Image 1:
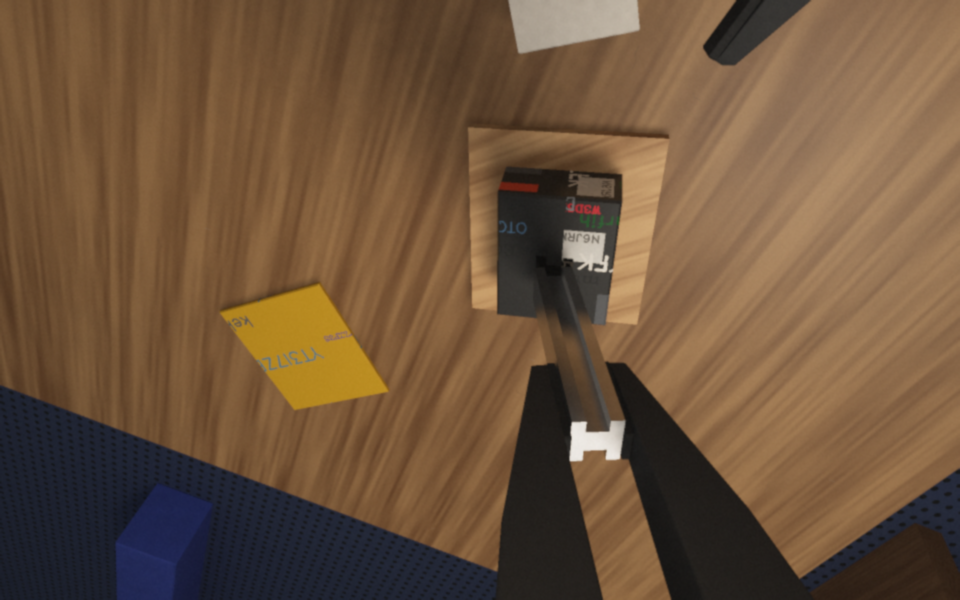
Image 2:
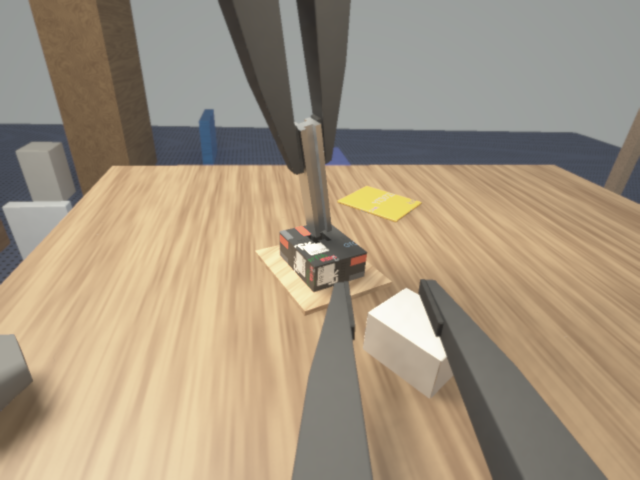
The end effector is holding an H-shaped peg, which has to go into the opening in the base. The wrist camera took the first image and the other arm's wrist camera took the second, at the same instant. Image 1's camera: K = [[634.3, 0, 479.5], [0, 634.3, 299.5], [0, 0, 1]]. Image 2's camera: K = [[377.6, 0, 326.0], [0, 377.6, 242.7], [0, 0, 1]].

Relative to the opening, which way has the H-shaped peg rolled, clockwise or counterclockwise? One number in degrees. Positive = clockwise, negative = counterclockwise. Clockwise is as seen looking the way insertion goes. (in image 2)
0
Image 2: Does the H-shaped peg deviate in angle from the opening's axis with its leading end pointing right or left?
right
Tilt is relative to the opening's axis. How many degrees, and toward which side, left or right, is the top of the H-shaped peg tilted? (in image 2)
8 degrees, left
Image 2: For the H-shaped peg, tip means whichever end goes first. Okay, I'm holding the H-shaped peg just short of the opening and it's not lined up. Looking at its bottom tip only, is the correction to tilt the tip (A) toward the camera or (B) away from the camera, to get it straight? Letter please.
A
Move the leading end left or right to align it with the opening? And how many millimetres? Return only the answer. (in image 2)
0.0 mm
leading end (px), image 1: [552, 283]
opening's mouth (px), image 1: [553, 272]
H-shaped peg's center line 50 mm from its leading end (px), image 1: [576, 371]
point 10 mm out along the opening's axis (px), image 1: [551, 288]
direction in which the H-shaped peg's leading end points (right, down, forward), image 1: [-0.05, -0.53, 0.85]
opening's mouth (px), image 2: [319, 237]
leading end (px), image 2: [319, 229]
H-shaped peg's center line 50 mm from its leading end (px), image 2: [311, 166]
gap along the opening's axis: 6.9 mm
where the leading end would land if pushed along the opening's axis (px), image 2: [319, 237]
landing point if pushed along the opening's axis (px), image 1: [553, 272]
